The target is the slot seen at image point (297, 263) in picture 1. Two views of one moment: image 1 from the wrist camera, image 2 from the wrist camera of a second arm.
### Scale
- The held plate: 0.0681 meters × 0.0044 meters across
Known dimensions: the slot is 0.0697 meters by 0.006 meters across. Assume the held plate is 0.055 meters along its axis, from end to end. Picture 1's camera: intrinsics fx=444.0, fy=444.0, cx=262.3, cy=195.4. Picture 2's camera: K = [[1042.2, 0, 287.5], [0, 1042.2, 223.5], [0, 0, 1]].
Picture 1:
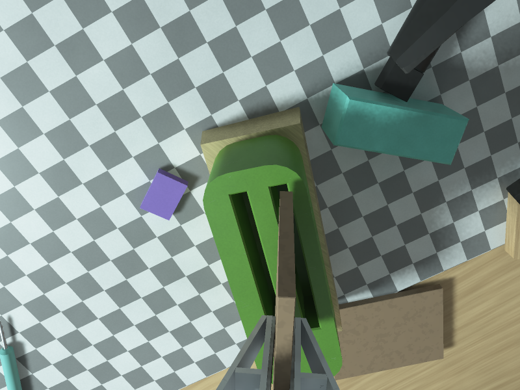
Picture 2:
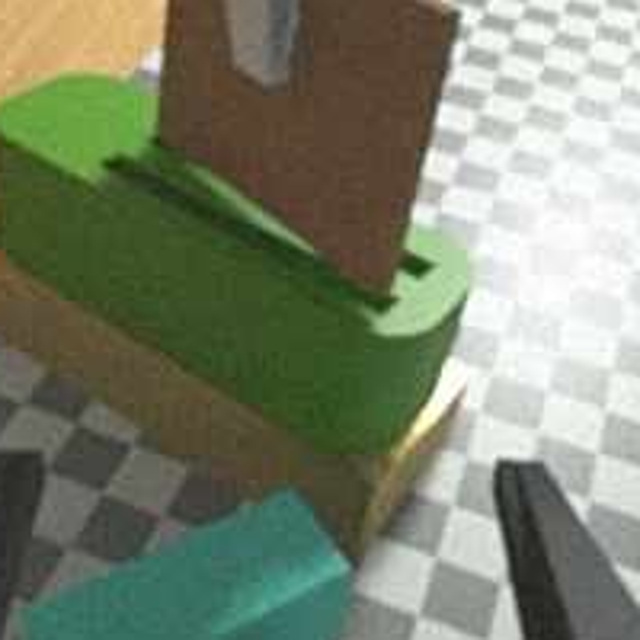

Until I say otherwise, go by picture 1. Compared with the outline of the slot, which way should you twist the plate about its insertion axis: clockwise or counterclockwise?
Twist it counterclockwise.
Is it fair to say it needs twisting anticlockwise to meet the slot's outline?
Yes
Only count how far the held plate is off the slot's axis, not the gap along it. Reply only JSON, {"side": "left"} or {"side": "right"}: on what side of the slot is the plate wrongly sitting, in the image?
{"side": "left"}
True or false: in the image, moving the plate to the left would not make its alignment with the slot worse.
False
